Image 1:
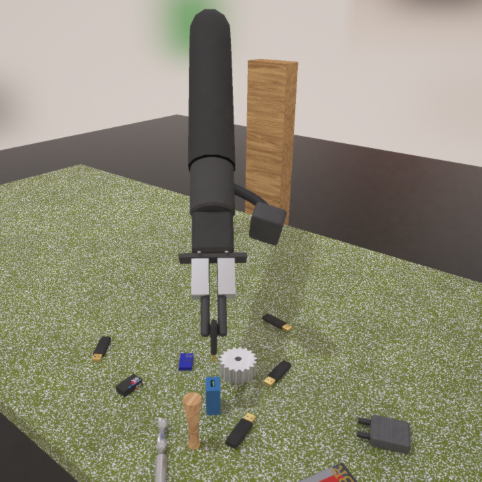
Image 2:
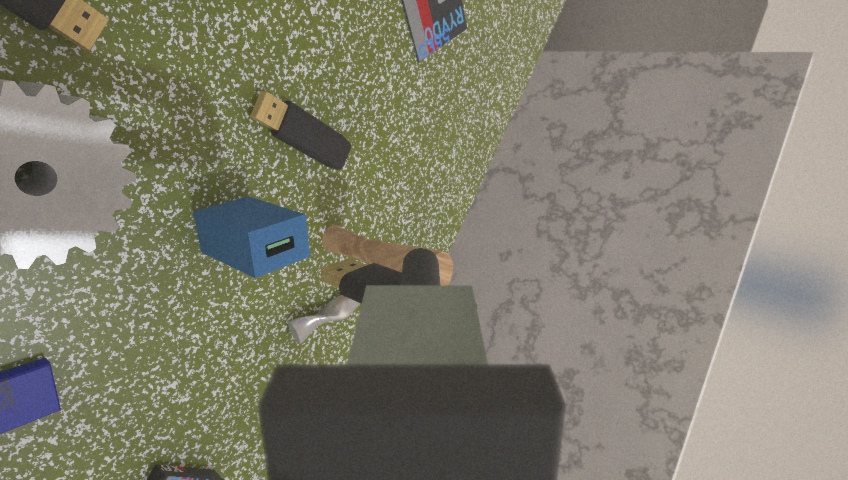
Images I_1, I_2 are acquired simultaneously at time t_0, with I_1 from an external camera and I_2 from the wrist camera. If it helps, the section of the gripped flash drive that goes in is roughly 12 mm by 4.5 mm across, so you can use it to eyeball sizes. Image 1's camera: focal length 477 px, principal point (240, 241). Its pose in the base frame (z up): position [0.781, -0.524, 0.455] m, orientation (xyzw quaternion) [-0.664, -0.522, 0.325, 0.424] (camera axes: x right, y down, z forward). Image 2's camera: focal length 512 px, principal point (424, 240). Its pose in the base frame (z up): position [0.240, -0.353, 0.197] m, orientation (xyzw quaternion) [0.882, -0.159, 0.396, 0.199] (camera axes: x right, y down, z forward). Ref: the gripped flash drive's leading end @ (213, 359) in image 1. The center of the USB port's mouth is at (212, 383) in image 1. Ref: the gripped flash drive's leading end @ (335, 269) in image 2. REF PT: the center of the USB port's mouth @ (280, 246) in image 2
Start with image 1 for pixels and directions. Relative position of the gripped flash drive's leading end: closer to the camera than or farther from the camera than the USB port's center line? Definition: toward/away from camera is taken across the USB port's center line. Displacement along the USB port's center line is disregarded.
farther
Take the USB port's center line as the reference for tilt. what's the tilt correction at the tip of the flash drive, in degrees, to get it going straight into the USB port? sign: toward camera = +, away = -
-2°
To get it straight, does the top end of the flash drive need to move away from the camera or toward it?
Toward
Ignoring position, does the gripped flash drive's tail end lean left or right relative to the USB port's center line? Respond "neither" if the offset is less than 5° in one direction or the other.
neither
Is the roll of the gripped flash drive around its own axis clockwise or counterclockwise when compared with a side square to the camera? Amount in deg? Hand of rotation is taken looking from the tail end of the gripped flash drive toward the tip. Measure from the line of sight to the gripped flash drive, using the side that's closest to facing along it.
Hard to tell from this view: somewhere between 10° clockwise and 25° counterclockwise. A closer look or another angle would help.
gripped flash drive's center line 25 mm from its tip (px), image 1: (213, 342)
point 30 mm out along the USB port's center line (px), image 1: (212, 364)
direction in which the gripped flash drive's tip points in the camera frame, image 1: [-0.03, 0.92, 0.39]
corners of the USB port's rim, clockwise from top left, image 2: (264, 245), (293, 235), (294, 247), (266, 257)
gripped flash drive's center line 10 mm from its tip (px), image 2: (355, 277)
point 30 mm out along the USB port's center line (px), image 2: (332, 267)
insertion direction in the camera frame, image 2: [-0.76, -0.22, 0.61]
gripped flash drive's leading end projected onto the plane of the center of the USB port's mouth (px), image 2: (272, 244)
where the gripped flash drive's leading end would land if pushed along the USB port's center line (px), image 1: (213, 381)
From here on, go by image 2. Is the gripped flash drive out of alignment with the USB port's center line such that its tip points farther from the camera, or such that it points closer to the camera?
farther
